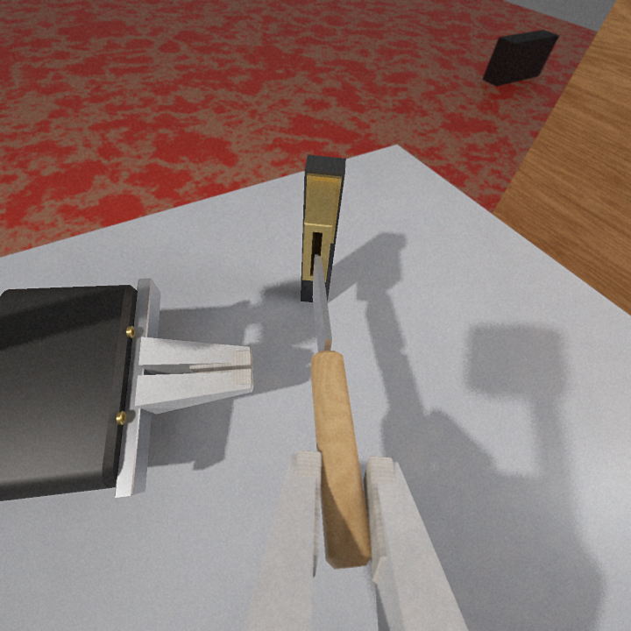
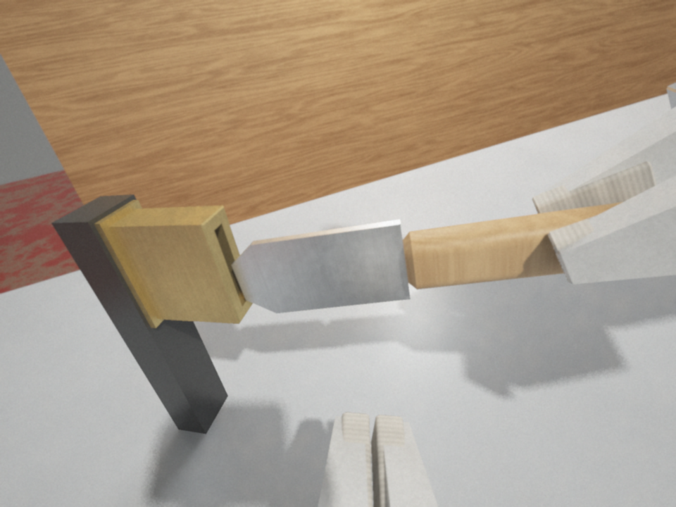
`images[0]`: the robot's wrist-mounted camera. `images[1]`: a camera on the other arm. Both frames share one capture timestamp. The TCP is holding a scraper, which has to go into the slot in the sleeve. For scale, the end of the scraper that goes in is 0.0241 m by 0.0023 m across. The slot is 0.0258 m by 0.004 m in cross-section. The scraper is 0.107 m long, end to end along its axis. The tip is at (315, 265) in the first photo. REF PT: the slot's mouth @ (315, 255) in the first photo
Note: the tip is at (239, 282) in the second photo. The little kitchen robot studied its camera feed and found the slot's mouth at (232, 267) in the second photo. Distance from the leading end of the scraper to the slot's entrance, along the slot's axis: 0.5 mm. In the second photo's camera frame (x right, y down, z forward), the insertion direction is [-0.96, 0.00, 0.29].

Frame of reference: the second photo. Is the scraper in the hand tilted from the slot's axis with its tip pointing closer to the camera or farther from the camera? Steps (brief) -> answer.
If it were straight, the scraper would be seen about 59° from end-on
It's seen about 65° from end-on
Its back end leans 65 - 59 = 6° farther from the camera, so its tip points closer to the camera
Final answer: Closer
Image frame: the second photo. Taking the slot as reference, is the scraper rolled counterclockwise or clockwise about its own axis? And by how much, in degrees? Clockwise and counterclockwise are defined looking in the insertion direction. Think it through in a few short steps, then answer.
Across its tip, its midline runs from (232, 264) to (246, 298)
Matched to the slot, that would run from (232, 264) to (246, 298)
So it's rolled about 0°
Final answer: 0°
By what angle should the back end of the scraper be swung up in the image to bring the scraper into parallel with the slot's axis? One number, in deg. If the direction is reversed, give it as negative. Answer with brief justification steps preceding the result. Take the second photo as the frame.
Tip at (239, 282)
50 mm back along its center line: (413, 260)
If it were straight, that would be at (414, 286)
The difference has a component of 26.4 px up in the image
At about 3.86 px/mm, that's 26.4 / 3.86 = 6.8 mm
Its back end leans asin(6.8 / 50) = 8° that way, so its tip points down in the image
Final answer: -8
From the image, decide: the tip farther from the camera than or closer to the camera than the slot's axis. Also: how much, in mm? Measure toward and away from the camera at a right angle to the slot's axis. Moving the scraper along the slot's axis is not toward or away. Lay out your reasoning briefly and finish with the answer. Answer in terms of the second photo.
The second photo: tip at (239, 282), slot at (232, 267)
The first photo: tip at (315, 265), slot at (315, 255)
Let g be the gap along the axis, d the offset away from the second photo's camera, and s the offset downward in the second photo
s ≈ 4.3 mm
In the second photo it looks 2.1 mm out along the axis: 0.84 g + 0.54 d - 0.01 s = 2.1
In the first photo it looks 0.2 mm across the axis (right is positive): 0.83 d - 0.56 s = 0.2
Solving: g = 0.5 mm, d = 3.1 mm
Final answer: Farther, 3.1 mm
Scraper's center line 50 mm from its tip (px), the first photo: (326, 364)
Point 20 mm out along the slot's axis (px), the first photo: (311, 291)
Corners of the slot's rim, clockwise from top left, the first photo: (312, 231), (322, 232), (318, 276), (309, 275)
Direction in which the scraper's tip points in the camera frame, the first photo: [-0.08, -0.78, 0.62]
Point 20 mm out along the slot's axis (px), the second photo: (297, 267)
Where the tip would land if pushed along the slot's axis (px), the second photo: (238, 282)
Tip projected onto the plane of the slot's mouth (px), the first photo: (315, 264)
